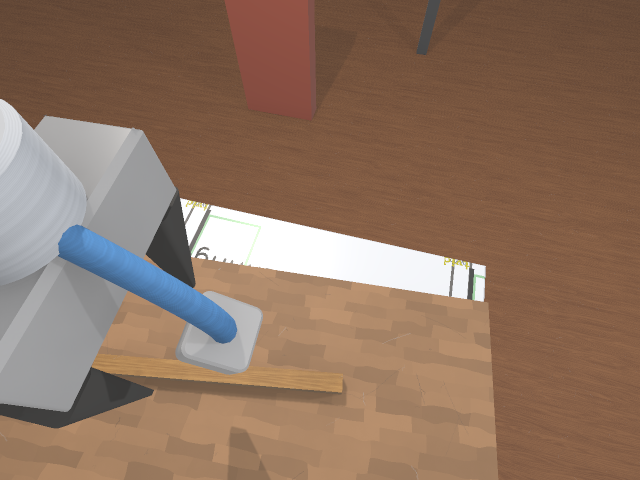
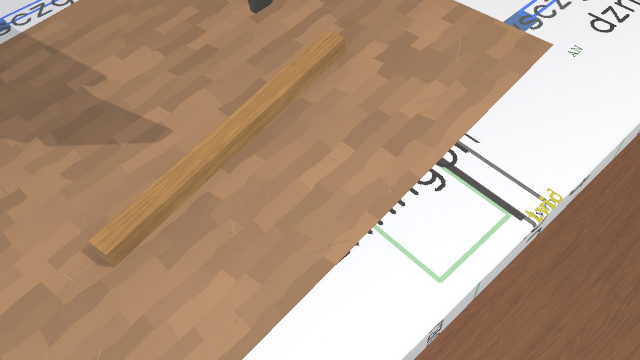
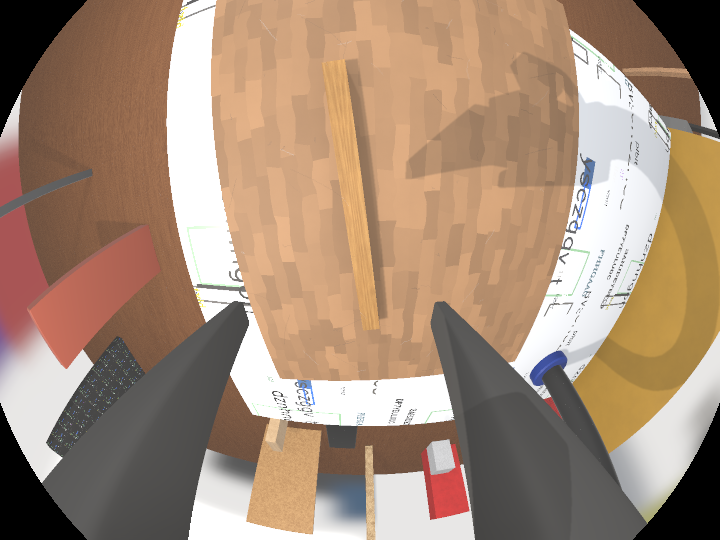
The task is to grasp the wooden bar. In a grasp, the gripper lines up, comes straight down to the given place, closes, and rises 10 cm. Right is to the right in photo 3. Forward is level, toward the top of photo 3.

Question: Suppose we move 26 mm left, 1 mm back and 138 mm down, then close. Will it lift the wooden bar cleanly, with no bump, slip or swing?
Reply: No
